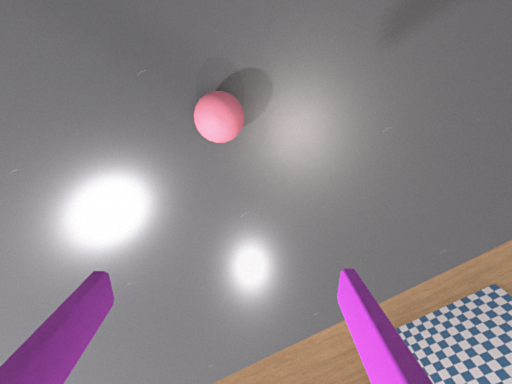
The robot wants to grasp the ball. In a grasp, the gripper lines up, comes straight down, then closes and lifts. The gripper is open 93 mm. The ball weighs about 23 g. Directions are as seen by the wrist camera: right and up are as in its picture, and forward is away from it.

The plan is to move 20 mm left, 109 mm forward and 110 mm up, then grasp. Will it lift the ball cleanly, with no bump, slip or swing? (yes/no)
yes

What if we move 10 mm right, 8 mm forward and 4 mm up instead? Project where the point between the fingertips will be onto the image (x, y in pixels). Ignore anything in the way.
[251, 269]

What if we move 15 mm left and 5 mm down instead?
[189, 296]
